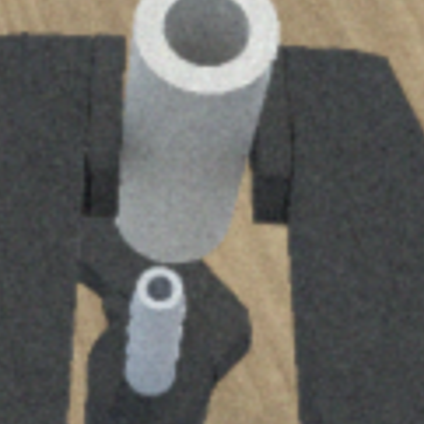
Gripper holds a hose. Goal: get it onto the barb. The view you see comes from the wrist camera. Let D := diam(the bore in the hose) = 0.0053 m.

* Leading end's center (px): x=172, y=209
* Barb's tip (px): x=159, y=288
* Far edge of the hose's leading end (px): x=178, y=156
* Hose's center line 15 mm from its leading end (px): x=189, y=121
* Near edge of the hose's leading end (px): x=166, y=264
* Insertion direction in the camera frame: [-0.05, 0.46, 0.89]
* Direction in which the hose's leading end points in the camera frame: [-0.08, 0.44, 0.89]
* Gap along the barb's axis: 23.7 mm
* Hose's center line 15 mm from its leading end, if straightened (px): x=183, y=117
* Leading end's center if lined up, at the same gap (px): x=173, y=171
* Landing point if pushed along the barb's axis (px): x=159, y=322
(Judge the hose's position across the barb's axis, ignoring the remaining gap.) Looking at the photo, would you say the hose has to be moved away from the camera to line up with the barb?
Yes
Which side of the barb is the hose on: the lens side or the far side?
the lens side
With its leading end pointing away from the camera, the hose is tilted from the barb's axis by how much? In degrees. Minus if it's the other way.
1
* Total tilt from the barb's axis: 2 deg
